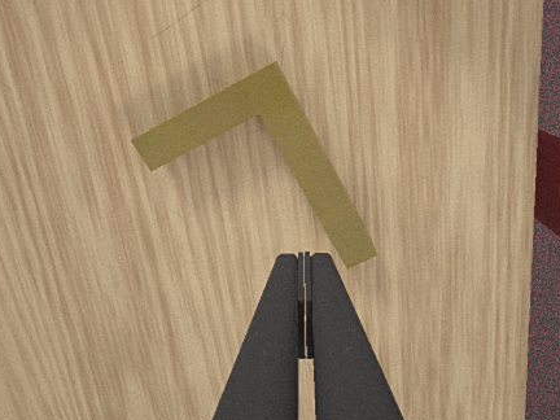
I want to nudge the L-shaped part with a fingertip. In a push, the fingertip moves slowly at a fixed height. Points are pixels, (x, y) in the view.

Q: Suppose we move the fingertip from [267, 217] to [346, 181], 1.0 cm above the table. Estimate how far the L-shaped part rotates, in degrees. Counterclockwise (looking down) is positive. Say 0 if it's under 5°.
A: 24

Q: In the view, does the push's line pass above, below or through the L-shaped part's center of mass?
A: Below it

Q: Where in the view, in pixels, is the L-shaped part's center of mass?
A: [273, 152]

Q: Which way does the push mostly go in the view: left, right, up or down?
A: right
